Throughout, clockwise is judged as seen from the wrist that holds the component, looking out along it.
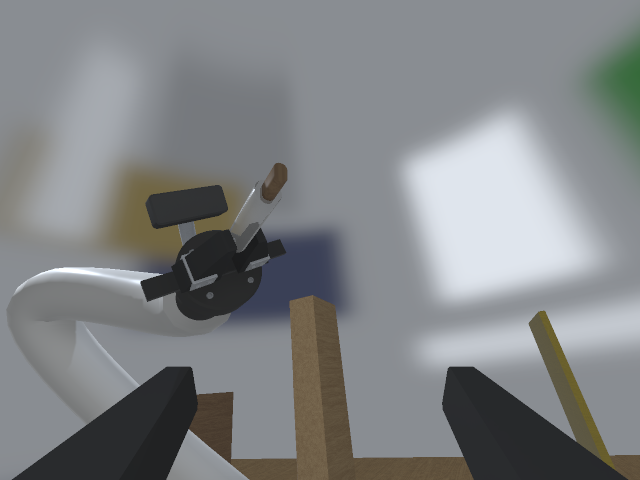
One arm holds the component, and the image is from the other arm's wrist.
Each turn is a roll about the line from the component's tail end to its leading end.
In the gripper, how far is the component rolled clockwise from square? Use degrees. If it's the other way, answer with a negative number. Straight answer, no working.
-26
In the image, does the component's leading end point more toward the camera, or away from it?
Toward
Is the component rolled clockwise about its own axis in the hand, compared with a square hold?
No
